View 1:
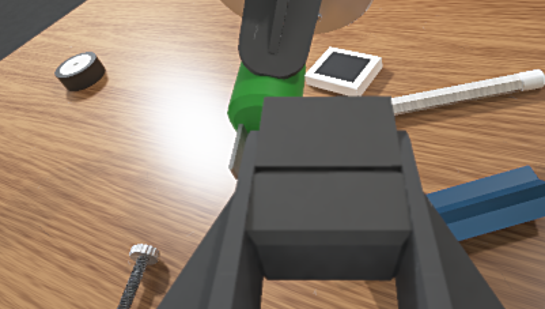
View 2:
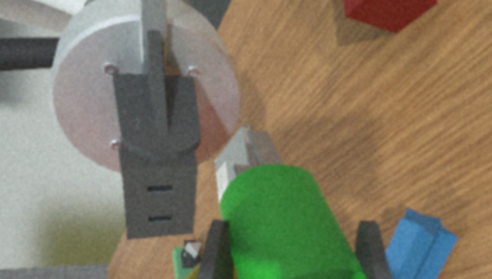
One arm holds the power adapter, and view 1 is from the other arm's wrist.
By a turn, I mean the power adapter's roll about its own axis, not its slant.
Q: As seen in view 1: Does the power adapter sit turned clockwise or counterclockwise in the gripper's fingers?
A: Counterclockwise
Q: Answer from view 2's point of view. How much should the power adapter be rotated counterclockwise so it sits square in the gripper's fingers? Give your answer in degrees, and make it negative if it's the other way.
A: +23.3
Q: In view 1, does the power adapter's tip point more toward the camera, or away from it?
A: Toward
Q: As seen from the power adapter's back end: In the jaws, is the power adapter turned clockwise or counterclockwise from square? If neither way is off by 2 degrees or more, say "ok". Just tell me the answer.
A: Clockwise
